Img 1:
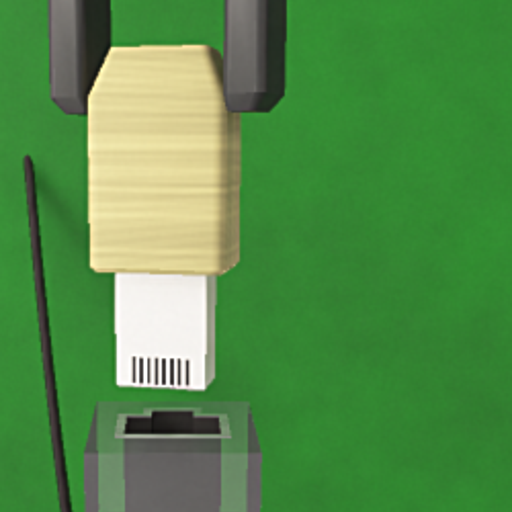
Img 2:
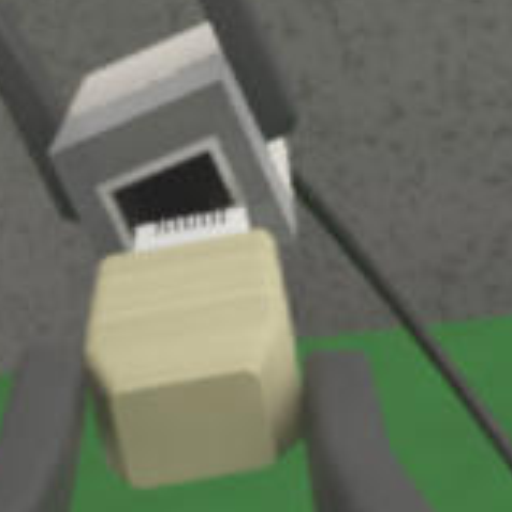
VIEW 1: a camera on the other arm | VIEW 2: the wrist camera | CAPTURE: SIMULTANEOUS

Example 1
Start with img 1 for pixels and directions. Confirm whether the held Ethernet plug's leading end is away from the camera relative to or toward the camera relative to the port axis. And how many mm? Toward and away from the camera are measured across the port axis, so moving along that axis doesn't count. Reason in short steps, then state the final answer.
Img 1: tip at [166, 382], port at [172, 425]
Img 2: tip at [196, 245], port at [172, 198]
Let g be the gap along the axis, d the offset away from img 1's camera, and s the offset to the right in img 1
s ≈ -0.8 mm
In img 1 it looks 5.6 mm out along the axis: 0.94 g + 0.33 d = 5.6
In img 2 it looks 4.6 mm out along the axis: 0.28 g + 0.8 d + 0.52 s = 4.6
Solving: g = 4.3 mm, d = 4.8 mm
Answer: away, 4.8 mm
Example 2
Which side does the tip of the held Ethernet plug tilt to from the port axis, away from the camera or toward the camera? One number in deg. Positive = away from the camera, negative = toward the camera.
-3
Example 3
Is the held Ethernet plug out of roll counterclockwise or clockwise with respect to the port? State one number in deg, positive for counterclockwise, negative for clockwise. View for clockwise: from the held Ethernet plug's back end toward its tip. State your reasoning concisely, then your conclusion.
Across its tip, its midline runs from [123, 380] to [210, 385]
Matched to the port, that would run from [122, 382] to [210, 382]
So it's rolled about 13° clockwise
Answer: -13
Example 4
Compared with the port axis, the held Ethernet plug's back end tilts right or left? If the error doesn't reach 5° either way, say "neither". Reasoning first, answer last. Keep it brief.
Tip at [166, 382]
30 mm back along its center line: [166, 149]
If it were straight, that would be at [166, 149]
The difference has a component of 0.2 px right
At about 8.05 px/mm, that's 0.2 / 8.05 = 0.0 mm
Its back end leans asin(0.0 / 30) = 0° that way
Answer: neither
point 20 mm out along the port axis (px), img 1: [172, 269]
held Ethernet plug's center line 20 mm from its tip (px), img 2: [195, 319]
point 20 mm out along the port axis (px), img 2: [164, 256]
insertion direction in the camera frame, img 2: [0.04, -0.18, 0.98]
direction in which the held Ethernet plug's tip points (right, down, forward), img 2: [0.02, -0.23, 0.97]
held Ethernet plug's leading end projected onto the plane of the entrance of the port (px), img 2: [197, 233]
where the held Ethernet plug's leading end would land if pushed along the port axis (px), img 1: [166, 413]
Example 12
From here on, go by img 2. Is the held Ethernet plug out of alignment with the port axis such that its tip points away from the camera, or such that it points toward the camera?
toward
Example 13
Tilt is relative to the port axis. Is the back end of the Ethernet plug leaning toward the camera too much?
No
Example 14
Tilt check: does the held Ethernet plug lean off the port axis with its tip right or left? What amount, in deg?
left, 1°
